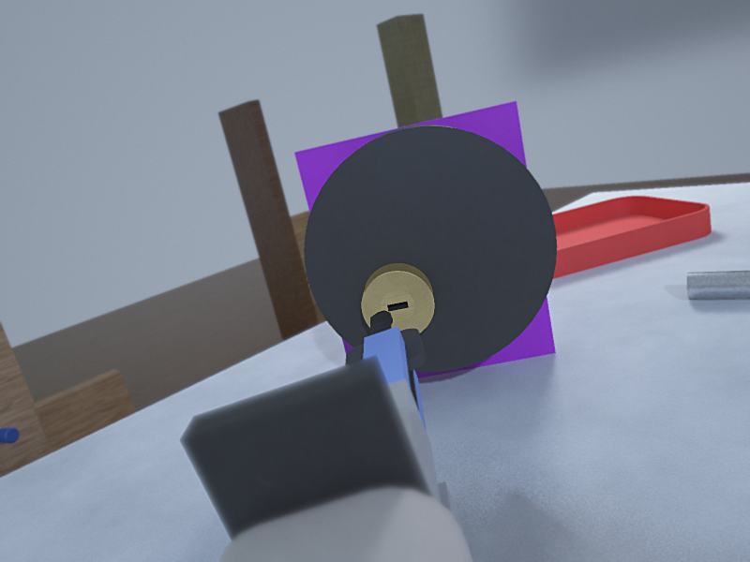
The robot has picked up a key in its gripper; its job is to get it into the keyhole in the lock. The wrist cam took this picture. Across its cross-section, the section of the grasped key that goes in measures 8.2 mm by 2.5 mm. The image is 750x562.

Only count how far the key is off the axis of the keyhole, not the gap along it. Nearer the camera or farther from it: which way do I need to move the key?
Farther from it.

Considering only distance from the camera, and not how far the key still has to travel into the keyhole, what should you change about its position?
Move it farther from the camera

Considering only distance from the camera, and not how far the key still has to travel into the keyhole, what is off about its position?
It is too close to the camera

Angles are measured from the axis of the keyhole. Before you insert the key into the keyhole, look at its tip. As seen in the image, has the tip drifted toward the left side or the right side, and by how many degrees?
The left side, 3 degrees

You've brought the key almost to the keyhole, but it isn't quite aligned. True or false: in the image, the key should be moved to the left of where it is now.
False

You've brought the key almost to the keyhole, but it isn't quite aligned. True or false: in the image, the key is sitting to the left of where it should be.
True

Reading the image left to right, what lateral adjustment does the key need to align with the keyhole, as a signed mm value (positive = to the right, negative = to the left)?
+6.1 mm

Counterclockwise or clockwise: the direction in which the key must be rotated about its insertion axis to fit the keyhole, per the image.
clockwise

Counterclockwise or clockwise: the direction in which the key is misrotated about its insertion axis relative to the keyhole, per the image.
counterclockwise
